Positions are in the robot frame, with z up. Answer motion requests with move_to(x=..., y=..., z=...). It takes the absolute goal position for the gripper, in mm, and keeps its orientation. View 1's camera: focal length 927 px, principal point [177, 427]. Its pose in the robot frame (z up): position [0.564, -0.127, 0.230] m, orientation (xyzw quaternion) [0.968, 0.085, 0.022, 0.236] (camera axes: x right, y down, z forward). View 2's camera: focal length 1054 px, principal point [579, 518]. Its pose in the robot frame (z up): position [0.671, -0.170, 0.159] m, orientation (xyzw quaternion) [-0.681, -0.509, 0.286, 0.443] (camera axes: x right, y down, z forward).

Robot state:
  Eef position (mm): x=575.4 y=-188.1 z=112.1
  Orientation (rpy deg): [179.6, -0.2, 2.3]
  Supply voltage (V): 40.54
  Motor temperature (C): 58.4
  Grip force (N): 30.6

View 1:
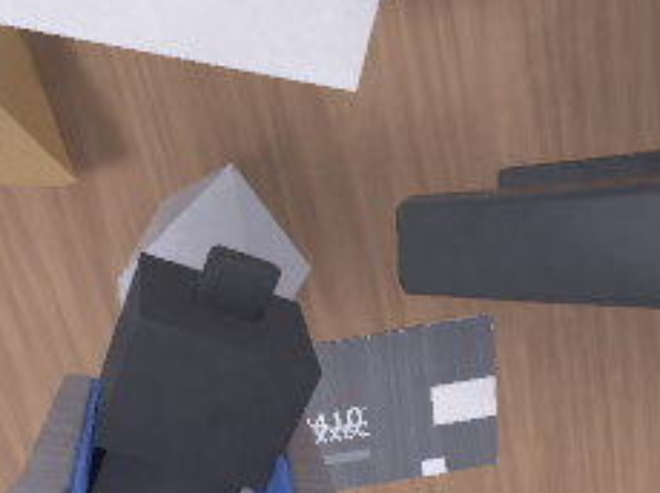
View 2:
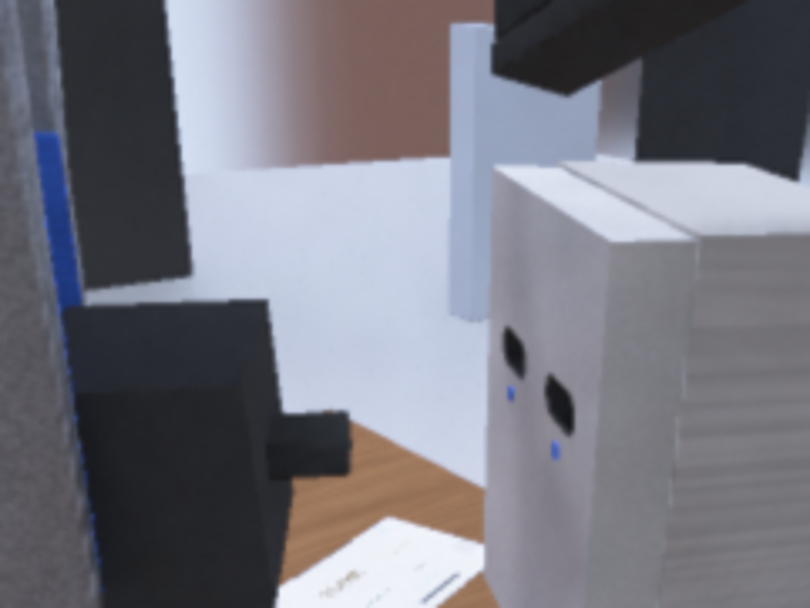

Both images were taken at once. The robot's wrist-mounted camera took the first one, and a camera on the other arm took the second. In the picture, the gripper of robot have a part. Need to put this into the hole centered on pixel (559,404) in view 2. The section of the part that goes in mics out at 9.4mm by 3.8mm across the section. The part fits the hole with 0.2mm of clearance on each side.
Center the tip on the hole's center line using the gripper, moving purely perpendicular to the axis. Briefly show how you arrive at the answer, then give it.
Now at x=575.4 y=-188.1 z=112.1
Move by x=-7.6 y=0.0 z=-0.5
x: 575.4 - 7.6 = 567.8
y: -188.1 + 0.0 = -188.1
z: 112.1 - 0.5 = 111.6
Answer: move_to(x=567.8, y=-188.1, z=111.6)
